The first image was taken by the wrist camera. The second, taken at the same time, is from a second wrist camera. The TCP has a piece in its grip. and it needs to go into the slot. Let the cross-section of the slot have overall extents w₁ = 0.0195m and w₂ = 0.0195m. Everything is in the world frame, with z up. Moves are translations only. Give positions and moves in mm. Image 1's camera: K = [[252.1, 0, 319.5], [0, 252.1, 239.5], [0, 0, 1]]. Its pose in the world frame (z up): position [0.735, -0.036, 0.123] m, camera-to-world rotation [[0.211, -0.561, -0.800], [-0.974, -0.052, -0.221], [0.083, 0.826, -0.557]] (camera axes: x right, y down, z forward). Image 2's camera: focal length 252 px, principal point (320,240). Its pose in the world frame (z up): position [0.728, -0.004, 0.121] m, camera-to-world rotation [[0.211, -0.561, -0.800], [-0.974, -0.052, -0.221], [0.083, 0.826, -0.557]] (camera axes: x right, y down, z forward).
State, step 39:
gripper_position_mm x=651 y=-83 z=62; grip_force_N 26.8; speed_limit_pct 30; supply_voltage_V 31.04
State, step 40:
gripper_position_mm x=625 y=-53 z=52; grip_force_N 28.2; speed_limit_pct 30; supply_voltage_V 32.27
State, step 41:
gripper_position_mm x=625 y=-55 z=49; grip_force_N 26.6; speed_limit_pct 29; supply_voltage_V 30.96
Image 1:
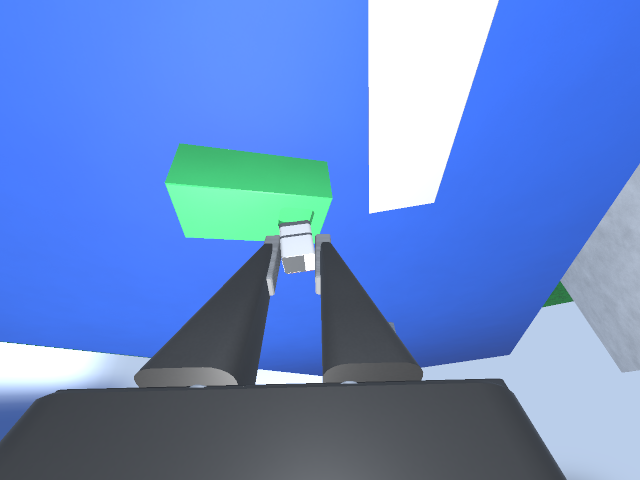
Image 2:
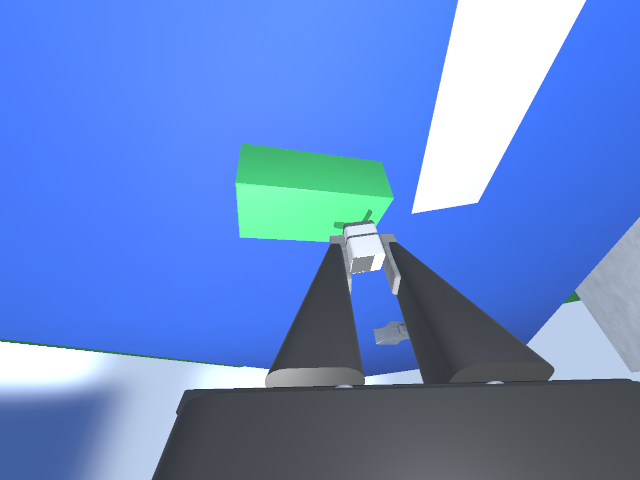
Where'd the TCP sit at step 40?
x=625 y=-53 z=52
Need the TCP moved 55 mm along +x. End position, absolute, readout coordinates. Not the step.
x=680 y=-55 z=49
